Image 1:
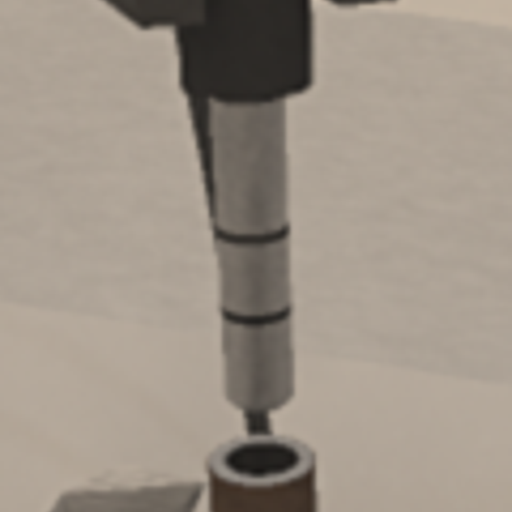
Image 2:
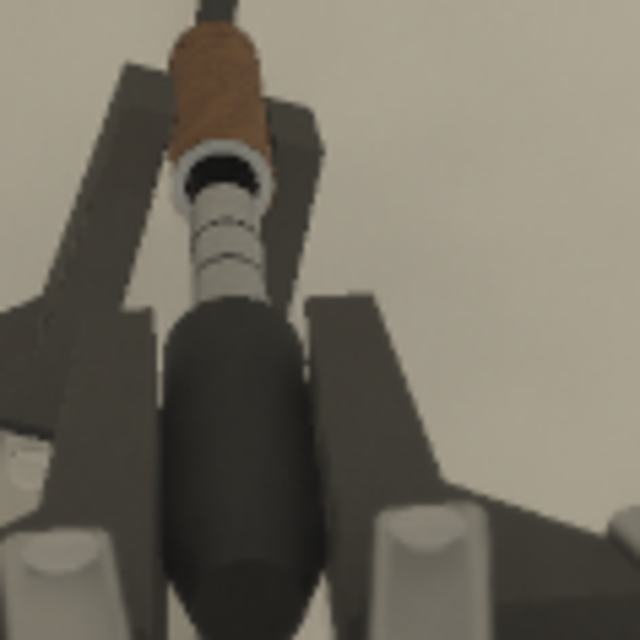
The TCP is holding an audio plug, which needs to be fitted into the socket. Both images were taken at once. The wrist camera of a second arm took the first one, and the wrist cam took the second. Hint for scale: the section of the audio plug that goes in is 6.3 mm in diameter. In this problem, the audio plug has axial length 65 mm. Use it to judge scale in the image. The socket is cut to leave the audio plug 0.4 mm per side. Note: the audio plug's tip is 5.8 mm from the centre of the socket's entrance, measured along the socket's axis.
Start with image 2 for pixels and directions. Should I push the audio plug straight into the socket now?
Yes. It's lined up and straight, so slide it straight in.
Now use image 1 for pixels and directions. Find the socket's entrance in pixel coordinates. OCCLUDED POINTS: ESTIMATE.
(261, 459)
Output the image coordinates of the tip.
(260, 402)
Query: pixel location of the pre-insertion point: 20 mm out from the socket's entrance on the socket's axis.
(253, 257)
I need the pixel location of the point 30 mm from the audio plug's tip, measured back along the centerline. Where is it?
(247, 83)
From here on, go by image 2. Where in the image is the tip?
(224, 211)
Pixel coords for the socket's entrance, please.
(222, 186)
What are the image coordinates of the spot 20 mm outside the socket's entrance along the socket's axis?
(227, 275)
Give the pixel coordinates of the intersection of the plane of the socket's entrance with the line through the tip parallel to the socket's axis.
(222, 187)
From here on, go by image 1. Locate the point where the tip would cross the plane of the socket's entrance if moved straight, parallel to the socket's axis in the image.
(262, 459)
